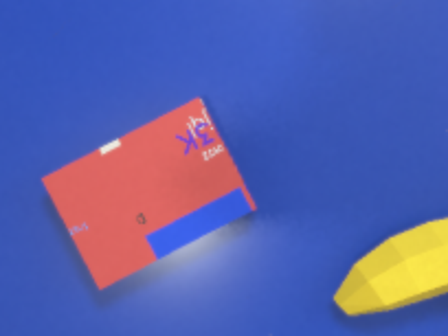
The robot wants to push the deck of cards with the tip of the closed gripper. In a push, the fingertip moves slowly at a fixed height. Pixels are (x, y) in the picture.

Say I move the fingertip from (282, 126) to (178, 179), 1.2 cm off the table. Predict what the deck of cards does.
It slides along with almost no turn.
